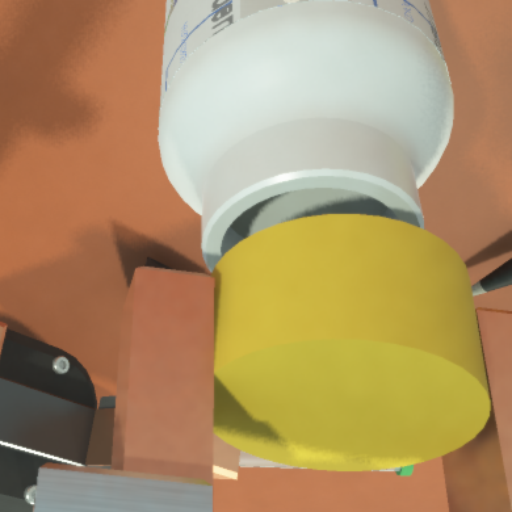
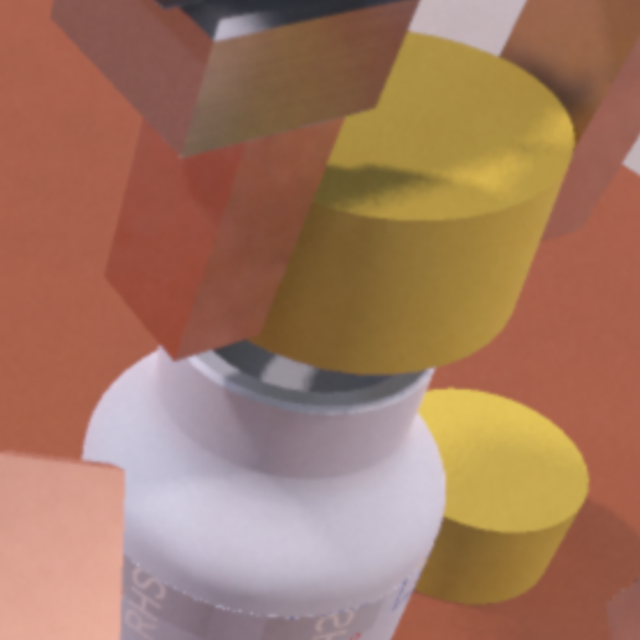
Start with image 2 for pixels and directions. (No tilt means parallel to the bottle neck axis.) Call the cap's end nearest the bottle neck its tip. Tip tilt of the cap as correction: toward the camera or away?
As correction, the tip should be tilted 3° toward the camera.
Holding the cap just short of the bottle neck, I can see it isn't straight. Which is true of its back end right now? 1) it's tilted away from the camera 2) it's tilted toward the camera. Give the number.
2
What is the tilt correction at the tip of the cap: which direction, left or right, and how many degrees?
Left, 2°
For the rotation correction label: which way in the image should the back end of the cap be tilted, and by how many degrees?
Right, 2°
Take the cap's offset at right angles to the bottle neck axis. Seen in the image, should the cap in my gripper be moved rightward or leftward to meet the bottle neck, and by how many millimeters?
Leftward, 4 mm
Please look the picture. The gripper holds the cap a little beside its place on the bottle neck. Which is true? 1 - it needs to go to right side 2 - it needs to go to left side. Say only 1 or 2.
2
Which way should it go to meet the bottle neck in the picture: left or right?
Left
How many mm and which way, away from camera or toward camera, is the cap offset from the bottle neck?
2 mm away from the camera.
